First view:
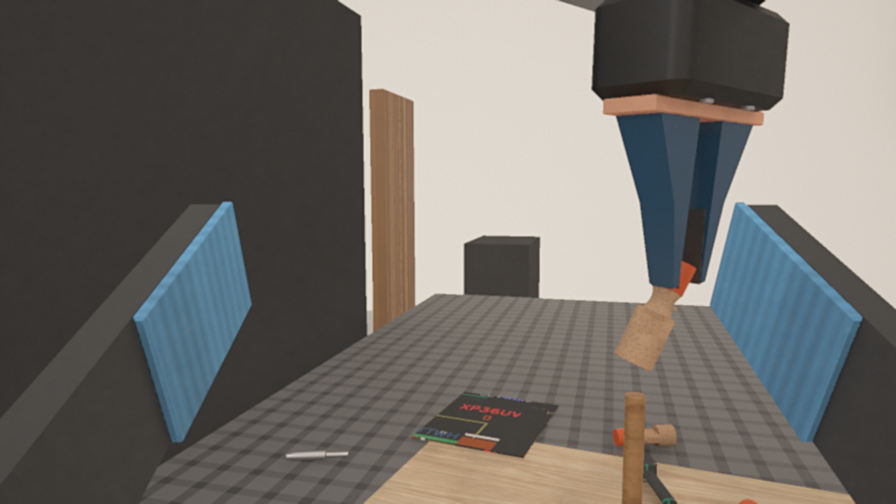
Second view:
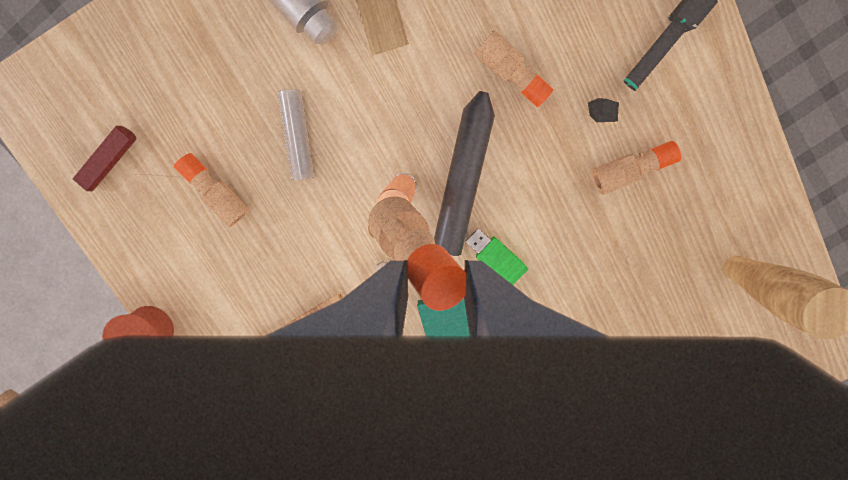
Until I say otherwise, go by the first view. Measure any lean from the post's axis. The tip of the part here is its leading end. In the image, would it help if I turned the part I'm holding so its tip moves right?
Yes

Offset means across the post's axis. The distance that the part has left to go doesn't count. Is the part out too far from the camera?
Yes

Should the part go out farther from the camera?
No

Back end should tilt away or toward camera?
toward

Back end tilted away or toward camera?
away

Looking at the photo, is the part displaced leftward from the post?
Yes
